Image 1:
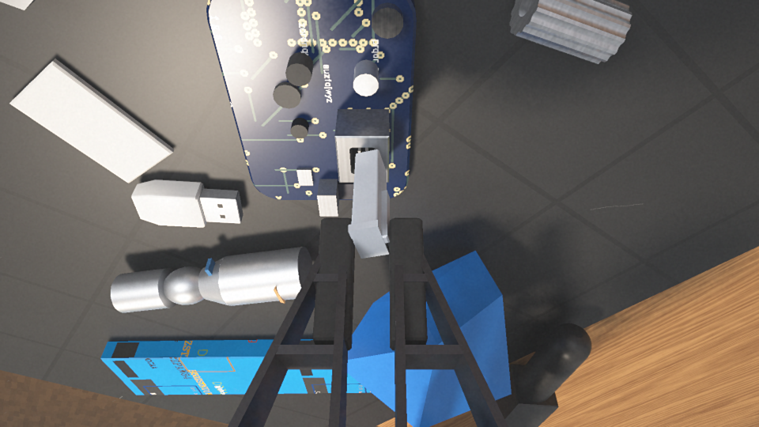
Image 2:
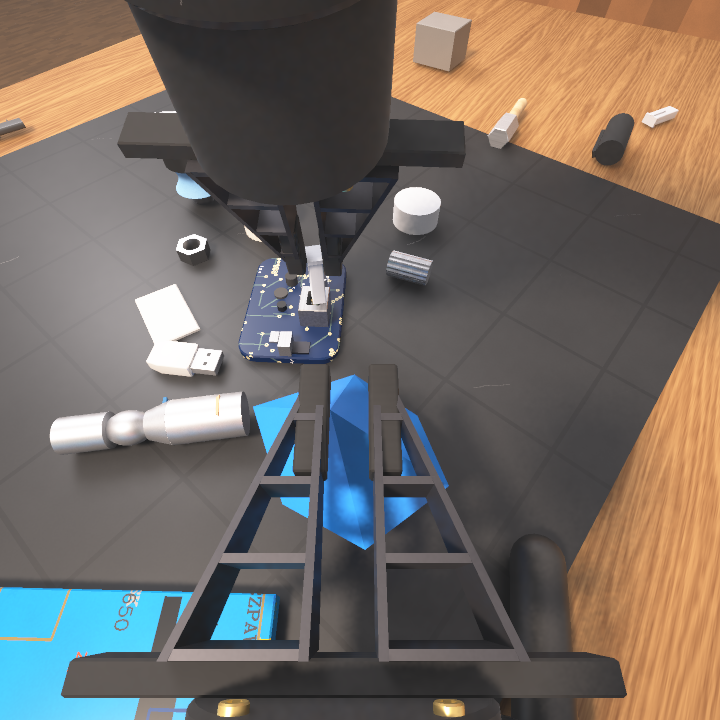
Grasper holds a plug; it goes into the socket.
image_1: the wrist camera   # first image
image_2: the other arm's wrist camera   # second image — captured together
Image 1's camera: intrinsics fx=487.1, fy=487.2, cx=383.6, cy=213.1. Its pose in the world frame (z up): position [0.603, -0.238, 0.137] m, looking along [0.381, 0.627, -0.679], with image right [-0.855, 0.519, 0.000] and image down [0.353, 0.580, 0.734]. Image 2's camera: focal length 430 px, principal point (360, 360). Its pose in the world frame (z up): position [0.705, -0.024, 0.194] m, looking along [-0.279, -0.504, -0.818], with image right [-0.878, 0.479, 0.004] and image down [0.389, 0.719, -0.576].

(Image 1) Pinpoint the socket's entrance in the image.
(363, 161)
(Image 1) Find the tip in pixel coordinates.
(371, 163)
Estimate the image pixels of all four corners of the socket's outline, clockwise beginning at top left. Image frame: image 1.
(349, 147), (375, 147), (376, 174), (351, 174)
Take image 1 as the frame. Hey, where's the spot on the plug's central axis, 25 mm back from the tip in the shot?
(369, 232)
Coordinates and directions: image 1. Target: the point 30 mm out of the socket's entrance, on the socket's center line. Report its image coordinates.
(359, 246)
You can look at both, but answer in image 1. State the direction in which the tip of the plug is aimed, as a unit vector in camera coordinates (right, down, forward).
[0.00, -0.73, 0.68]
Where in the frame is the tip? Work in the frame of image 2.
(318, 297)
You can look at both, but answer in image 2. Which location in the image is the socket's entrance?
(314, 298)
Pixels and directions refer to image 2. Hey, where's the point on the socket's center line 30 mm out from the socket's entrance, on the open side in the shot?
(308, 250)
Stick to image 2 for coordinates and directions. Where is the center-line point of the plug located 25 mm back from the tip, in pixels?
(314, 258)
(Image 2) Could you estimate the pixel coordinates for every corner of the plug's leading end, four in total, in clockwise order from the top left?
(310, 292), (323, 290), (326, 303), (313, 305)
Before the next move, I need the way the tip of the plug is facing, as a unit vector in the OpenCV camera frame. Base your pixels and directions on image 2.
[0.00, 0.58, 0.82]
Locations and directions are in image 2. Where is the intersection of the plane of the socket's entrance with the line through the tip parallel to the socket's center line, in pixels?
(318, 298)
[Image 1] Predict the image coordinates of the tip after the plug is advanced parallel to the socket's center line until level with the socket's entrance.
(371, 161)
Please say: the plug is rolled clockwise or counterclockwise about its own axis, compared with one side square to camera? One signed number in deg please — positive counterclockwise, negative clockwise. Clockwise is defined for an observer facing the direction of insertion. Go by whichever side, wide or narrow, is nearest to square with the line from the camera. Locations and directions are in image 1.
17
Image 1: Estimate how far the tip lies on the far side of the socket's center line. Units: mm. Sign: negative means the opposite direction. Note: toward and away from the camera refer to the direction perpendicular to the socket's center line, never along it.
0.0
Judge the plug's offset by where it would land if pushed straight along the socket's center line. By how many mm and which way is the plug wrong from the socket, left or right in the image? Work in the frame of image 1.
2.3 mm right
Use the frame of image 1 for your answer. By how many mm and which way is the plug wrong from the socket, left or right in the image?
2.3 mm right
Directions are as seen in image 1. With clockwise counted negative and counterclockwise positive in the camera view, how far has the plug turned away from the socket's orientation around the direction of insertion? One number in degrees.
+15°
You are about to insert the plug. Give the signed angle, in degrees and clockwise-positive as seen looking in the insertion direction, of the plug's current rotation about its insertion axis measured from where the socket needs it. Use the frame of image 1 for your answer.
-15°
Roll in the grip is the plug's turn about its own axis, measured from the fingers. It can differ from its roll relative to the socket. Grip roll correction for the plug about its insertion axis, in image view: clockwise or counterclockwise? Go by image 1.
clockwise
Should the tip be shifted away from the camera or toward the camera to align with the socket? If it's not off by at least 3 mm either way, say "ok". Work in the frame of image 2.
ok
